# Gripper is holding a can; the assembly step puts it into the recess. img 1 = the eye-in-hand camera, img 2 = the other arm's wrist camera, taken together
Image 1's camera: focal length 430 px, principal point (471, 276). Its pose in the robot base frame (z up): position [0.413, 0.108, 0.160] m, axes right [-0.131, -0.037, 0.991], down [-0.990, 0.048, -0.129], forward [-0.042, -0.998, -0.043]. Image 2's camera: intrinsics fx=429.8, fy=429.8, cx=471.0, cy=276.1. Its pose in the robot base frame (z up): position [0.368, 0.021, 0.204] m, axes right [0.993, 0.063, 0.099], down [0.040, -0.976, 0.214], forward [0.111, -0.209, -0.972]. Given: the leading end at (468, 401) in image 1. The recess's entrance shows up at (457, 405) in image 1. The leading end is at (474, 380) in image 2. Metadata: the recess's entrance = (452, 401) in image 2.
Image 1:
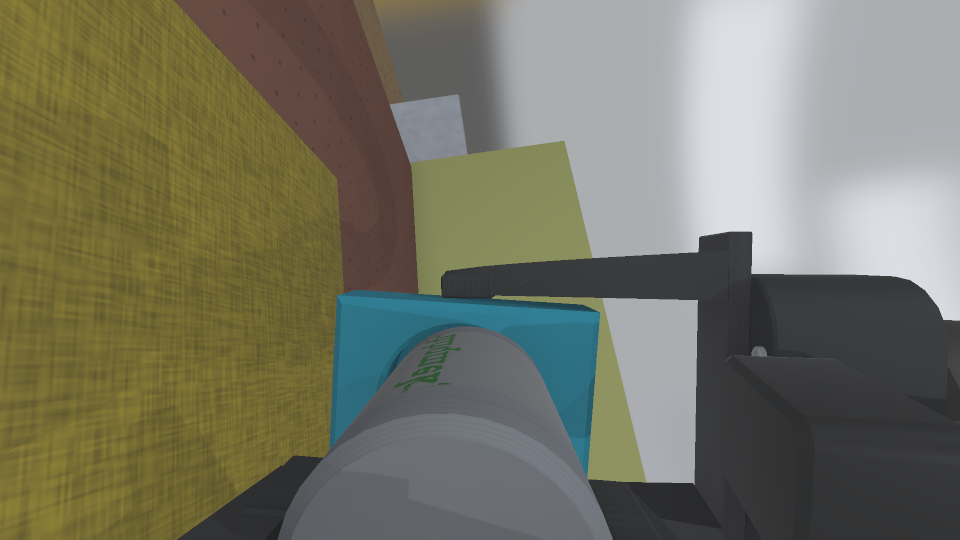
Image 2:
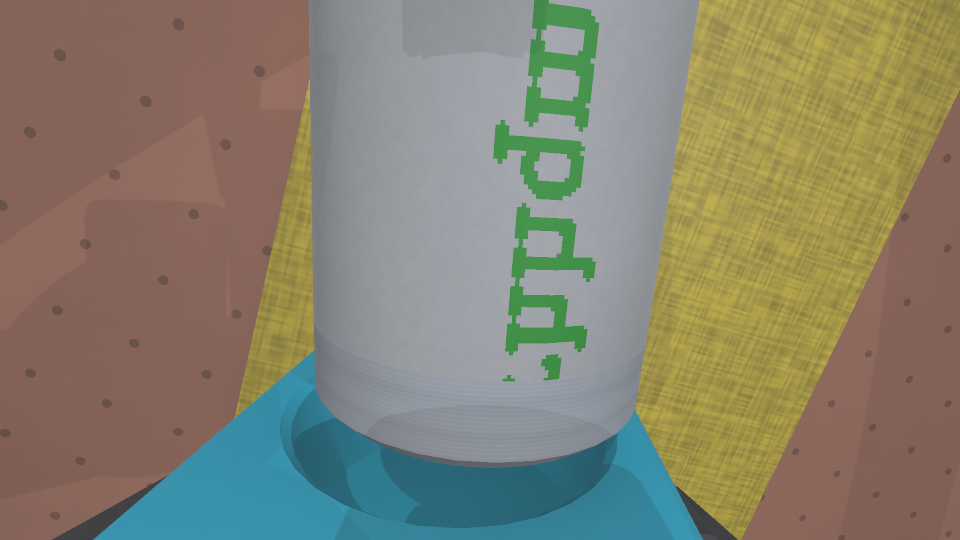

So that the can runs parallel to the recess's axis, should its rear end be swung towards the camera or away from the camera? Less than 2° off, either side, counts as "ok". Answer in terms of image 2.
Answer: ok
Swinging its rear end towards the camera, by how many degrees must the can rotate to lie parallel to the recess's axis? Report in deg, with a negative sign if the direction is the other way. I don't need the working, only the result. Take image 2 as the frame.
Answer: 1.1
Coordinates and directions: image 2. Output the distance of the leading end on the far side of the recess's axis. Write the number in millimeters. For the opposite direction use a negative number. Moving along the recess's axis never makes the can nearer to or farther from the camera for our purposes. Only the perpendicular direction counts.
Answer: -3.1
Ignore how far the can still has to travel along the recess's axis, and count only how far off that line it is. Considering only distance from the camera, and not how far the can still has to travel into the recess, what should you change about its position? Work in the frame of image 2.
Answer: Move it farther from the camera
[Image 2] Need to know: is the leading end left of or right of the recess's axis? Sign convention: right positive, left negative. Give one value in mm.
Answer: 2.9
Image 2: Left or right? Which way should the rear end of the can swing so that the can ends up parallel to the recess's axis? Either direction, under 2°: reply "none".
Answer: none
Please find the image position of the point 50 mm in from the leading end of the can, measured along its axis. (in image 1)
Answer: (453, 514)
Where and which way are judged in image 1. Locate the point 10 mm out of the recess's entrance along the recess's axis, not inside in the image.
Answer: (455, 419)
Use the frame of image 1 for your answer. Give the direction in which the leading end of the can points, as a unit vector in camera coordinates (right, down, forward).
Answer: [0.04, -0.05, 1.00]
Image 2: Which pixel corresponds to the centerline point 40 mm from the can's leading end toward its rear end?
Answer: (496, 63)
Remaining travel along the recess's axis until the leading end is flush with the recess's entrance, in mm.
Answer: 5.2 mm
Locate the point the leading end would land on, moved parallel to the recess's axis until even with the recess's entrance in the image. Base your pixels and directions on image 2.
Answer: (472, 414)
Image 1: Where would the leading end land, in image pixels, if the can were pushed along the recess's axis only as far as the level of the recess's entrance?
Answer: (468, 395)
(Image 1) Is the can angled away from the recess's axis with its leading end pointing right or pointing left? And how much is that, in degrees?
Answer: right, 1.1°
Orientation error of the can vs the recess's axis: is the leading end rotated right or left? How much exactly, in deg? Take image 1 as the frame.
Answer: right, 1.1°
